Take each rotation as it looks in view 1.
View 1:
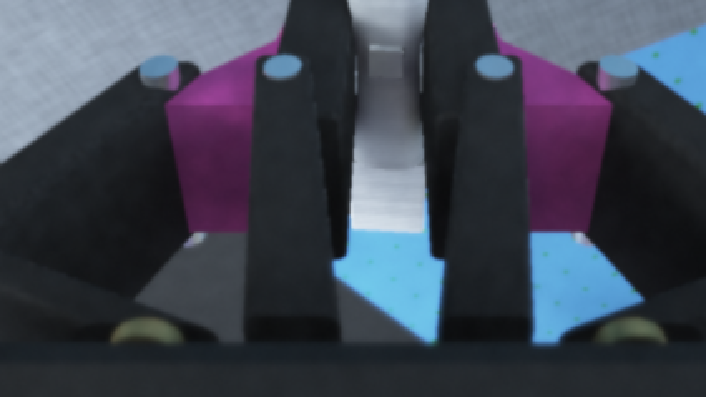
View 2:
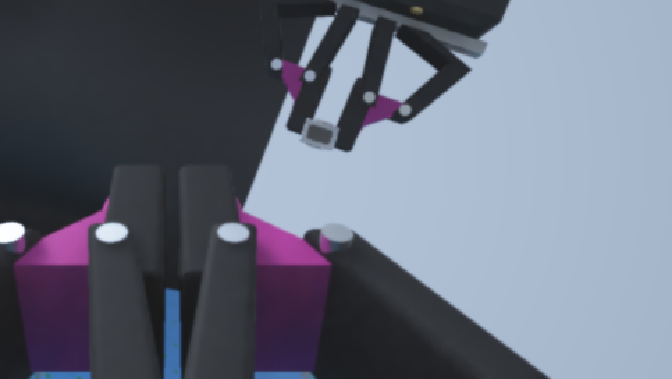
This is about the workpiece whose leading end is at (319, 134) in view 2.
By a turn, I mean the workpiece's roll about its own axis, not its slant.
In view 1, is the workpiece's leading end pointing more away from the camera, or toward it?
away
